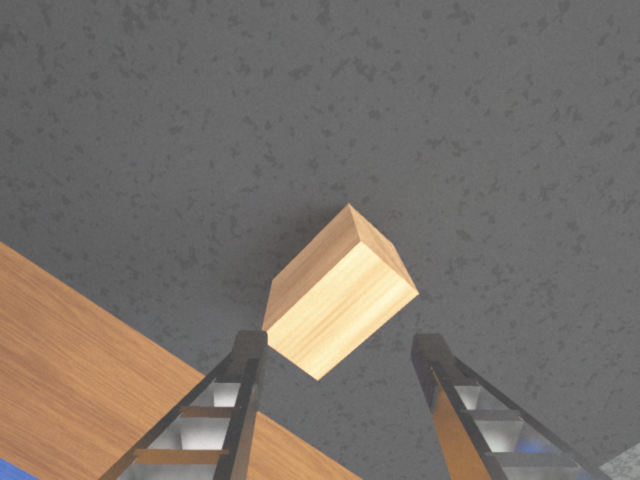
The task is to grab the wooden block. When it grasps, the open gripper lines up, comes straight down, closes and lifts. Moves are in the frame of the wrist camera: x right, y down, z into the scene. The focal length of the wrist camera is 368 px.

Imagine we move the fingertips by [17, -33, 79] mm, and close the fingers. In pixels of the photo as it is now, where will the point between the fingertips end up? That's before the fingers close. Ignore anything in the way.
[364, 237]

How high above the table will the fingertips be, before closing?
23 mm

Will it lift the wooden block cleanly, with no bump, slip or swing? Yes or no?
No

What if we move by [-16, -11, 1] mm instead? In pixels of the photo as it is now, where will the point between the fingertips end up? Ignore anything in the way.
[287, 307]

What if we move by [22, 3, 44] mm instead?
[385, 321]

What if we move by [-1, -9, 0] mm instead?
[336, 314]

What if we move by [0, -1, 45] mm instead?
[334, 311]
